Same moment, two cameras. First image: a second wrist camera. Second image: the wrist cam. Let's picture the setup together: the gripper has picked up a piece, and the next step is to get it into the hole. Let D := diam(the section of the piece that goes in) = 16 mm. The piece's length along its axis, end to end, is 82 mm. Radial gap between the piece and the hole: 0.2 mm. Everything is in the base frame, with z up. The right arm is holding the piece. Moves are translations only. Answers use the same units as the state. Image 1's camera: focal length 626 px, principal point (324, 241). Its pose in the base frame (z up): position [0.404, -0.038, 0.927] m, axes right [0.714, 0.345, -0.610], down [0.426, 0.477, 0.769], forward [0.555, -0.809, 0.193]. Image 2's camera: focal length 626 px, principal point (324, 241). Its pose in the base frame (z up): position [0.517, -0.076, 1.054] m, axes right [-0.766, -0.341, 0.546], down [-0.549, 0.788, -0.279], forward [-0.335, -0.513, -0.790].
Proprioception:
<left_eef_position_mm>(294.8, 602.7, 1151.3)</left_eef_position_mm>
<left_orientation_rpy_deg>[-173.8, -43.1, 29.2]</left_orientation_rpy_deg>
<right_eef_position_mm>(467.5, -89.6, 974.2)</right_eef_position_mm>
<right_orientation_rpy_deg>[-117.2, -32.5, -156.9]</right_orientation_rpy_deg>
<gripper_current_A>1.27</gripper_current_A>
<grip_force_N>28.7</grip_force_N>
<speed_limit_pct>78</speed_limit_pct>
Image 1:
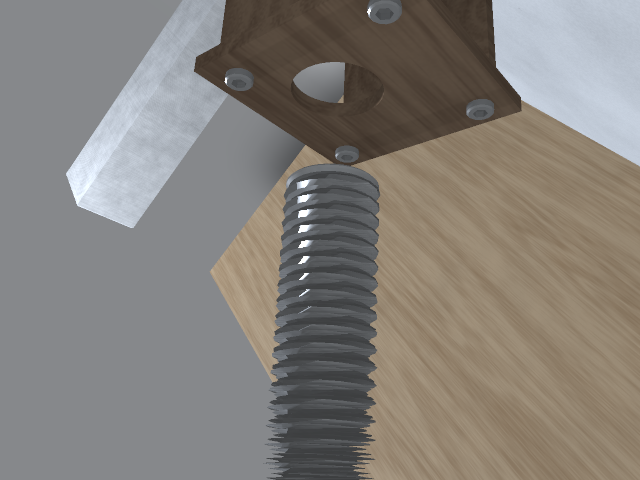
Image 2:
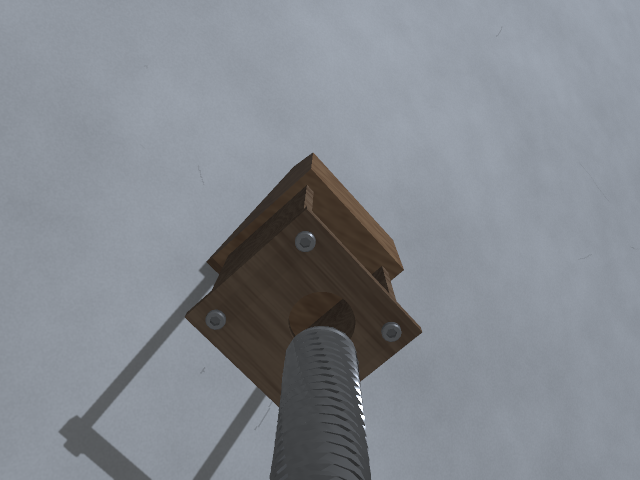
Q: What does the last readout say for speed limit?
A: 78%
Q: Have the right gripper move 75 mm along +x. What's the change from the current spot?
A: (75.0, 0.0, 0.0)
